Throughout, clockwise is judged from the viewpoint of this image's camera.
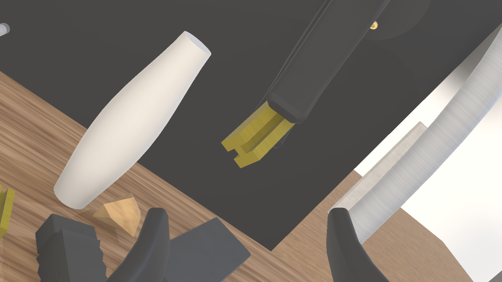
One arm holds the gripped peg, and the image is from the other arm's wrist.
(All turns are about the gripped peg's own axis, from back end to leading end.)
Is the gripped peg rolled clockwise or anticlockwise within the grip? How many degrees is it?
16 degrees clockwise
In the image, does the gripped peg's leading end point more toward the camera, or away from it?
Toward
